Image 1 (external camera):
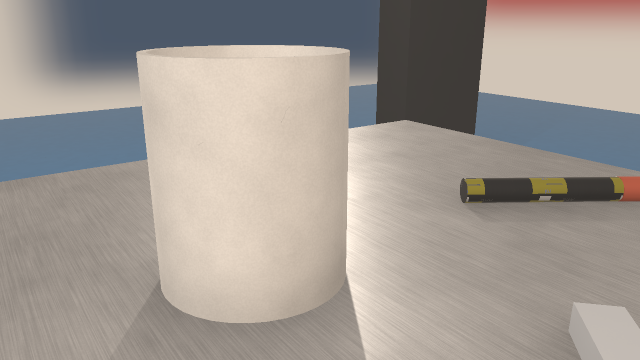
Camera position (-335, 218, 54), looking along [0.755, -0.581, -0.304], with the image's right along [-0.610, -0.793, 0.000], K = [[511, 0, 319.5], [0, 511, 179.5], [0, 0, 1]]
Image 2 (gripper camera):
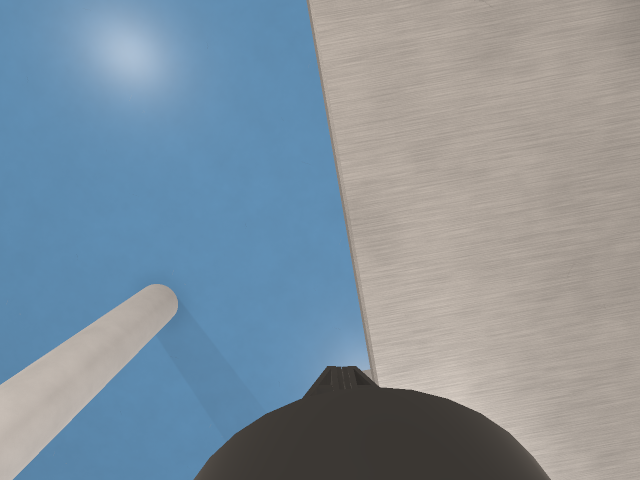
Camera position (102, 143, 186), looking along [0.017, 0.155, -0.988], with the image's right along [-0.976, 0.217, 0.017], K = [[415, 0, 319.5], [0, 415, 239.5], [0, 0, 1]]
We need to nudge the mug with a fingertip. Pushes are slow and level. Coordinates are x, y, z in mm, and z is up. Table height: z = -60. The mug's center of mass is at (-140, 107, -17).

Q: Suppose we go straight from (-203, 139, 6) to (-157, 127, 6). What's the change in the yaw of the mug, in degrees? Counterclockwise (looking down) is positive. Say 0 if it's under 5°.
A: -13
